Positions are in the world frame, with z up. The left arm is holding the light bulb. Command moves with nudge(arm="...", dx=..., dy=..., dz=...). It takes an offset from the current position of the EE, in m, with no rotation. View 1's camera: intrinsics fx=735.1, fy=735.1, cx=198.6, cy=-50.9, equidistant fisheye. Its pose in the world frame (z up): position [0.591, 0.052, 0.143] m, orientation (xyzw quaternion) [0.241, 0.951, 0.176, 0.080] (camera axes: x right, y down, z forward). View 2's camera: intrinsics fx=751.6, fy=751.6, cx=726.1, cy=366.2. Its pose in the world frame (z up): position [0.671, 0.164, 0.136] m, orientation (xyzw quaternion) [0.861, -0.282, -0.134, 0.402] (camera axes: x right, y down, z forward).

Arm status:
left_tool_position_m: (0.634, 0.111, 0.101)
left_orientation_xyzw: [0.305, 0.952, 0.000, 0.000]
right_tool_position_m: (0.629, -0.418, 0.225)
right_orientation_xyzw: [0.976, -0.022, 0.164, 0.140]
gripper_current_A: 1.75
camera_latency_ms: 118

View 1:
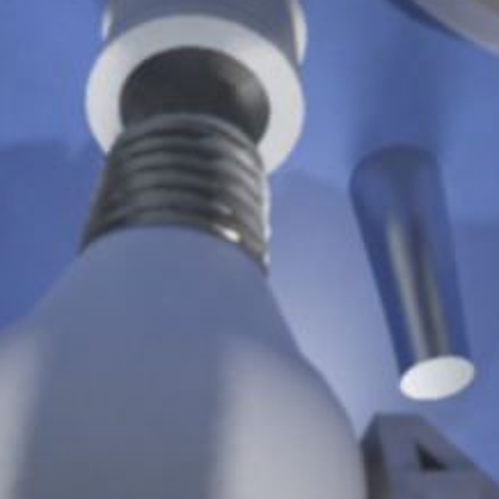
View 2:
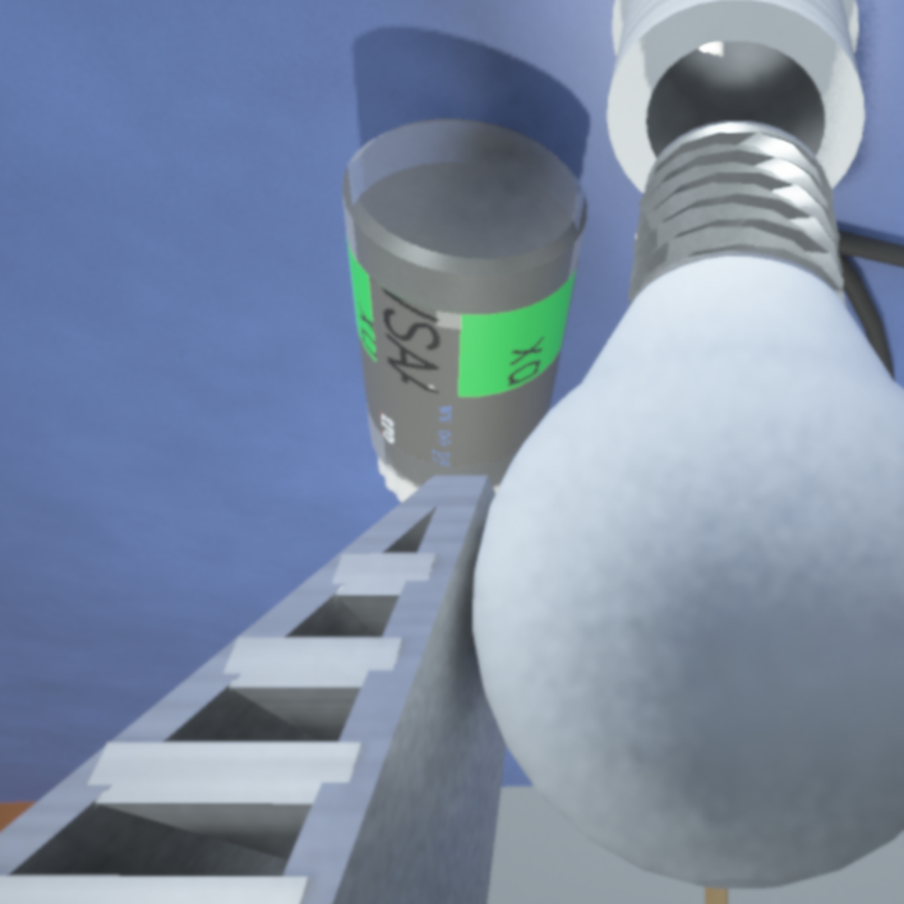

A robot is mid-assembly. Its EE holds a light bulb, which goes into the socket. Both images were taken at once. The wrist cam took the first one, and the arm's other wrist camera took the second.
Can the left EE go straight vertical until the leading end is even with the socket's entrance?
nudge(arm="left", dx=0.000, dy=0.000, dz=-0.017)
